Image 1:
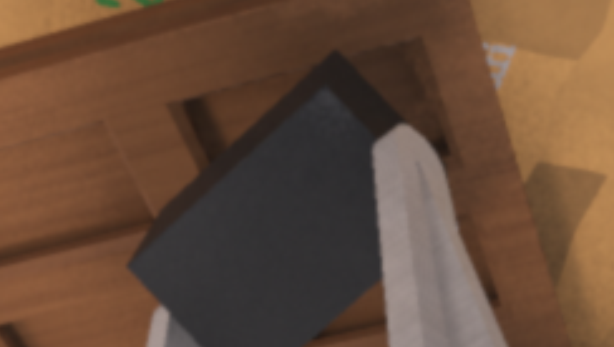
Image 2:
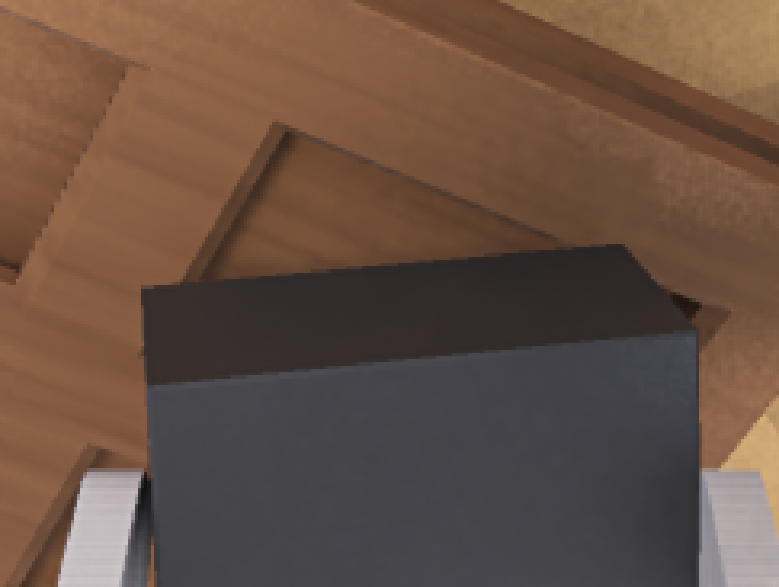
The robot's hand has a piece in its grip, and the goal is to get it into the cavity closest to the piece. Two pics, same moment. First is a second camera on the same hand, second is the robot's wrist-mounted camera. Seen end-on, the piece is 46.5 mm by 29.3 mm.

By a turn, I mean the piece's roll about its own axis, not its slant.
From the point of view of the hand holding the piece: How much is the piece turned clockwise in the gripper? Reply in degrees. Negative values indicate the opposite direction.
-1.8
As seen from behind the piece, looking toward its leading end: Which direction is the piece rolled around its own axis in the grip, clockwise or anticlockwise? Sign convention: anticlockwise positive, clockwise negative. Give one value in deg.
1.8
